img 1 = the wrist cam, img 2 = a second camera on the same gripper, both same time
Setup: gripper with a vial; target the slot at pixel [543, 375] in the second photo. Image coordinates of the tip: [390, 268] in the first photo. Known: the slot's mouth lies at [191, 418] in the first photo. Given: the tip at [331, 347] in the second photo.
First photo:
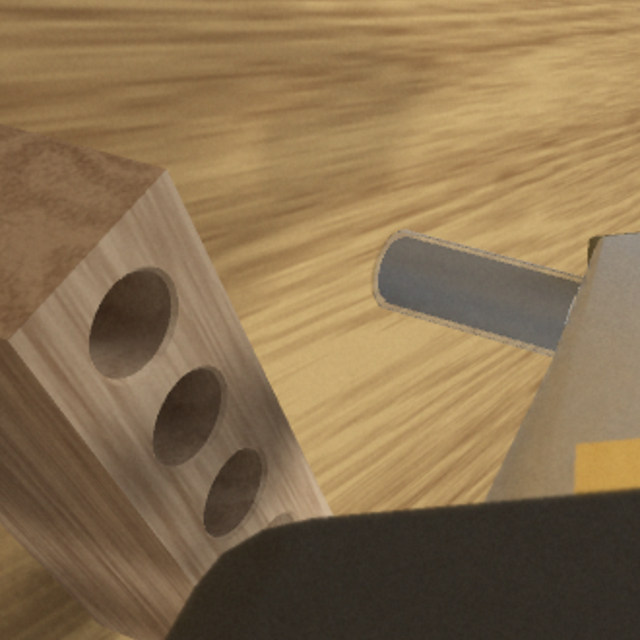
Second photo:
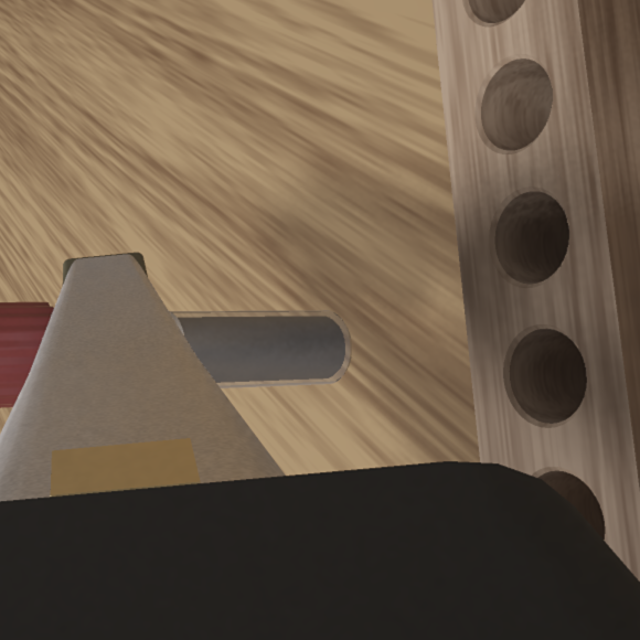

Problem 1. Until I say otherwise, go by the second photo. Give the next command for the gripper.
Move the vial 5.9 mm toward the bottom of the picture and 44.1 mm nearer to the camera. Then push it straight in.
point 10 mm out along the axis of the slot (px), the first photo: [247, 437]
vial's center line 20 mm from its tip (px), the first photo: [490, 295]
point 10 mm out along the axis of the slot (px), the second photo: [495, 377]
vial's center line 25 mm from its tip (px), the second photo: [222, 349]
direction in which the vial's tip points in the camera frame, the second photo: [0.93, 0.00, 0.37]
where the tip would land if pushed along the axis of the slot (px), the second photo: [366, 346]
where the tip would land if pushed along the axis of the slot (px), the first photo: [349, 256]
